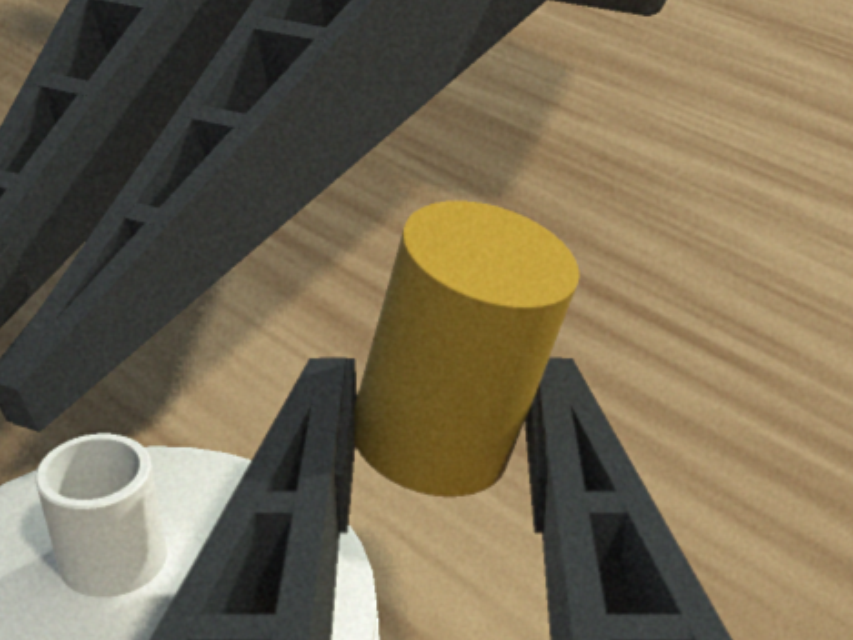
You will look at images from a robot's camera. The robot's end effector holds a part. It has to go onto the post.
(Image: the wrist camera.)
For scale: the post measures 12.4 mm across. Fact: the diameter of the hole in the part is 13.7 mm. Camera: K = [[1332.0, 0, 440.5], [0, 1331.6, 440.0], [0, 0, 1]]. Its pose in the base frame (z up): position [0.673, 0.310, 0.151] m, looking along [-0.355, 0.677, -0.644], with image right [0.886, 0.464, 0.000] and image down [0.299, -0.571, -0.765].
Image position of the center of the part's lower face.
[429, 441]
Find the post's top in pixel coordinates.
[93, 468]
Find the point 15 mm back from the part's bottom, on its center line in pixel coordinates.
[465, 332]
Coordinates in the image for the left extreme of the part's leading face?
[350, 436]
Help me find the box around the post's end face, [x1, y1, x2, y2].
[35, 432, 150, 507]
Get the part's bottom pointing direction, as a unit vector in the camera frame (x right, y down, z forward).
[-0.25, 0.74, 0.63]
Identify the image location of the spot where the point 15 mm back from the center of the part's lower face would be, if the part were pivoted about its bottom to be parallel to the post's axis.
[428, 328]
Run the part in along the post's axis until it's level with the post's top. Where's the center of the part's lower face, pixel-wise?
[429, 463]
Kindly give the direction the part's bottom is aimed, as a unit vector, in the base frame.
[-0.22, -0.11, -0.97]
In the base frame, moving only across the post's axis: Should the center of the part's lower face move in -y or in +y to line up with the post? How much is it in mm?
18 mm -y
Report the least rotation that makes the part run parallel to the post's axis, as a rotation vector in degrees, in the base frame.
[6, -13, 0]
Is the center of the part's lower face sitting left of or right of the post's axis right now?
right
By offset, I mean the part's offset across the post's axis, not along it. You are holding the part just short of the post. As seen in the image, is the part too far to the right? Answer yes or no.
Yes
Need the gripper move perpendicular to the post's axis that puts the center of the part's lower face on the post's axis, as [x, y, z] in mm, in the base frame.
[-32.2, -17.8, 0.0]
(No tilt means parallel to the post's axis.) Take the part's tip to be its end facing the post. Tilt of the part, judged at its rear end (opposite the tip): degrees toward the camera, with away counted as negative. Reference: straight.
3°
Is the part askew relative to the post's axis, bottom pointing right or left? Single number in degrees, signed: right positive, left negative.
-14
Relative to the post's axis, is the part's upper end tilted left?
no
